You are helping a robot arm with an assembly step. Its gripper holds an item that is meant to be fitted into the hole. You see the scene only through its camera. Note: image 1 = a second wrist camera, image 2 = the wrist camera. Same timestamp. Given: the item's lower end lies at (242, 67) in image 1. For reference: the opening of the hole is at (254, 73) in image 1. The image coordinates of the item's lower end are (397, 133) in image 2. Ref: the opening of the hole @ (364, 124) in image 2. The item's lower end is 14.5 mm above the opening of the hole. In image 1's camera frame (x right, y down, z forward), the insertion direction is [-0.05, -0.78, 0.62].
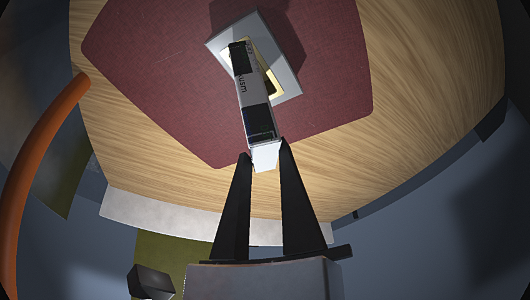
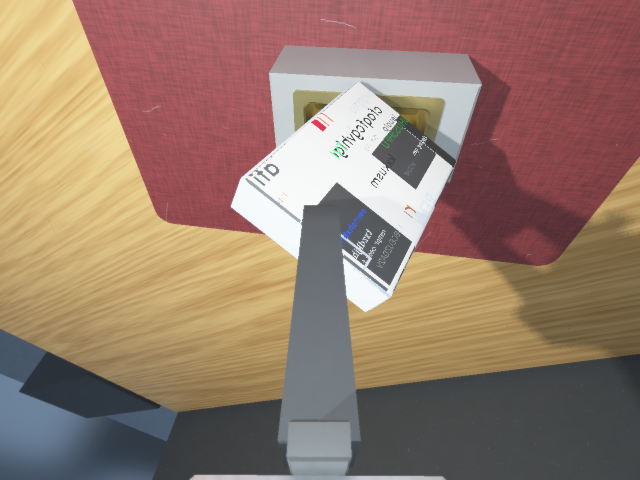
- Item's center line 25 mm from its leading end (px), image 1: (246, 83)
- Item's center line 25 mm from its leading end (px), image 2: (382, 153)
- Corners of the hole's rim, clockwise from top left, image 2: (305, 103), (429, 111), (421, 144), (306, 137)
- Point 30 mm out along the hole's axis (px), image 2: (363, 149)
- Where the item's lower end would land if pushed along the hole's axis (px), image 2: (396, 122)
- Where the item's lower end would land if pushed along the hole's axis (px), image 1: (243, 62)
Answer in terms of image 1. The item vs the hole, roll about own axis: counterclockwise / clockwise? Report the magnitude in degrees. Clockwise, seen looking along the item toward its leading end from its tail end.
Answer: 26° clockwise
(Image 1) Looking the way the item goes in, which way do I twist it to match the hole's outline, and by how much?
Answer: Counterclockwise, 26°
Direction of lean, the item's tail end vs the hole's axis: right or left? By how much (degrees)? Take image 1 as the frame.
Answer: 12° right
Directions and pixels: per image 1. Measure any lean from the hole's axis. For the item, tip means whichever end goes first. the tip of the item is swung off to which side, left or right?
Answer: left
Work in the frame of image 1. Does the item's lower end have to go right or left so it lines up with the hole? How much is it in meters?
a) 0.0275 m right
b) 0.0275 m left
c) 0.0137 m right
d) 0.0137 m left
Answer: c
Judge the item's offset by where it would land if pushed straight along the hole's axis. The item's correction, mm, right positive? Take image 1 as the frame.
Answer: 13.7 mm
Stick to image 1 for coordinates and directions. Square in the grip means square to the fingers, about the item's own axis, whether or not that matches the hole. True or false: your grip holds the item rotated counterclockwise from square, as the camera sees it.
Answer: False
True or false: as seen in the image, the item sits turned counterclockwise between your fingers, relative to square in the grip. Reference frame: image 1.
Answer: False
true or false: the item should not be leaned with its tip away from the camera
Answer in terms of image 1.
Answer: false
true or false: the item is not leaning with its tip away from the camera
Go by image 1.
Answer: true
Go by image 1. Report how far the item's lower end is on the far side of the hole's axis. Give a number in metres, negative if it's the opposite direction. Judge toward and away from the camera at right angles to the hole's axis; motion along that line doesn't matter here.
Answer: -0.0152
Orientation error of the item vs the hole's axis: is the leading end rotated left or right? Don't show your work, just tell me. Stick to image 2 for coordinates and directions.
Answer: Right
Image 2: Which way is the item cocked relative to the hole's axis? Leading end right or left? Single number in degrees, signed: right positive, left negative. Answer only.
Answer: 21
